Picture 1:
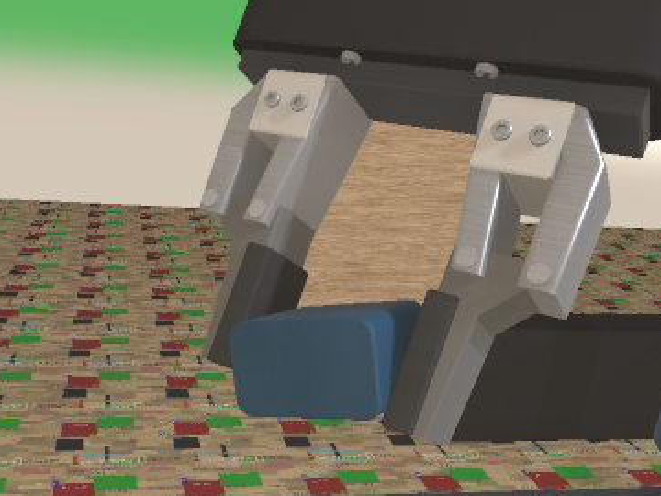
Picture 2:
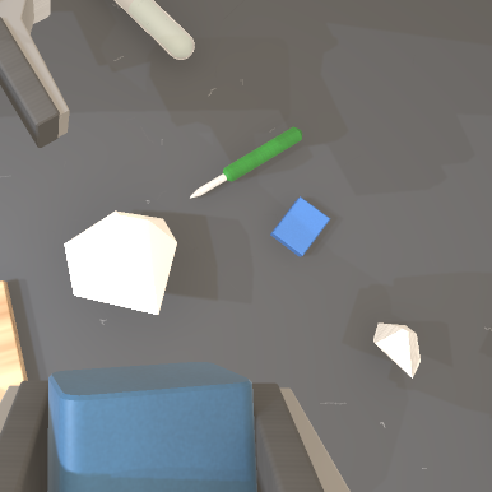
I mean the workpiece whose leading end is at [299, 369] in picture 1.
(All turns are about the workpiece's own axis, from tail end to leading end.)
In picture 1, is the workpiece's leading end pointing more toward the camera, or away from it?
toward
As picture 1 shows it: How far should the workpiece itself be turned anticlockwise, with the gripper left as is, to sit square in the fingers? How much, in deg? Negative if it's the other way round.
-18
